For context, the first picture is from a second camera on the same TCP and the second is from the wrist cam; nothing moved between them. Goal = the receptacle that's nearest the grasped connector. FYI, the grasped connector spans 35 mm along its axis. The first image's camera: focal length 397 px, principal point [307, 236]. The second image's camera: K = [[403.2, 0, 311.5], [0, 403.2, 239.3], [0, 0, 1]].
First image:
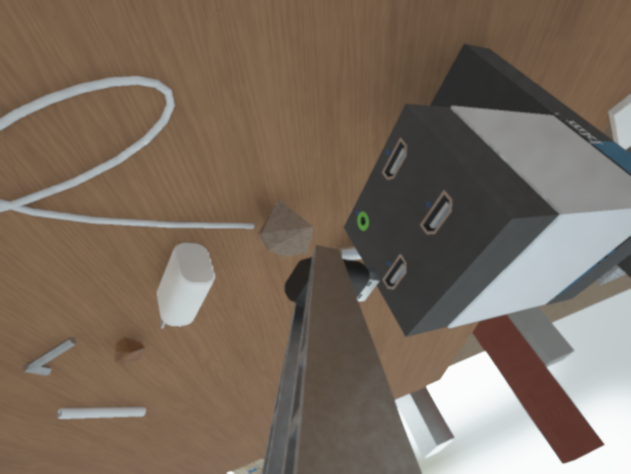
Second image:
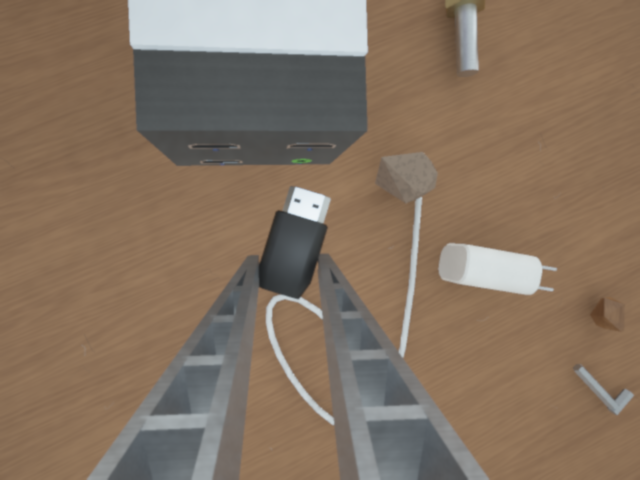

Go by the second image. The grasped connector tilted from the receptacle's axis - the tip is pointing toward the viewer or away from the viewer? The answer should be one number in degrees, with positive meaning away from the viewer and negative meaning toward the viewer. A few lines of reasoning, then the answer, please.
If it were straight, the grasped connector would be seen about 85° from end-on
It's seen about 81° from end-on
Its back end leans 85 - 81 = 4° toward the viewer, so its tip points away from the viewer
Answer: +4
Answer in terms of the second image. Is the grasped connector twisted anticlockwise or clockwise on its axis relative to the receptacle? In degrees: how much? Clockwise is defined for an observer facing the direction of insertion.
anticlockwise, 10°
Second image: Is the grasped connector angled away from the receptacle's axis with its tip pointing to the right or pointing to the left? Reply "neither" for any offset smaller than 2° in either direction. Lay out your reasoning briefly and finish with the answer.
Tip at [310, 192]
30 mm back along its center line: [283, 279]
If it were straight, that would be at [313, 282]
The difference has a component of 29.6 px to the left
At about 3.05 px/mm, that's 29.6 / 3.05 = 9.7 mm
Its back end leans asin(9.7 / 30) = 19° that way, so its tip points to the right
Answer: right
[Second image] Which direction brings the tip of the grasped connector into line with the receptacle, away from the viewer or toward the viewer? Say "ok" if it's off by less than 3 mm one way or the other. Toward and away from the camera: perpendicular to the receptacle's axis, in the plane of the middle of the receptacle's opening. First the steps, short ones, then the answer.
The second image: tip at [310, 192], receptacle at [311, 145]
The first image: tip at [368, 286], receptacle at [395, 274]
Let g be the gap along the axis, d the offset away from the second image's camera, and s the offset to the right in the second image
s ≈ -1.0 mm
In the second image it looks 14.8 mm out along the axis: 0.98 g + 0.2 d = 14.8
In the first image it looks 3.1 mm across the axis (down is positive): -0.76 d + 0.65 s = 3.1
Solving: g = 16.1 mm, d = -4.9 mm
Answer: away
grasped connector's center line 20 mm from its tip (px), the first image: [330, 283]
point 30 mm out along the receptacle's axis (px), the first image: [329, 284]
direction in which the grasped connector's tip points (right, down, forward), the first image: [0.74, 0.14, 0.66]
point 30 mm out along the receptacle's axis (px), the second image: [314, 233]
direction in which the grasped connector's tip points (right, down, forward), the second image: [0.29, -0.96, 0.04]
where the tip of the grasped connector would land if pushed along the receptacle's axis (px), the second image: [308, 142]
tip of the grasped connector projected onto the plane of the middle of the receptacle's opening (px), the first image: [403, 280]
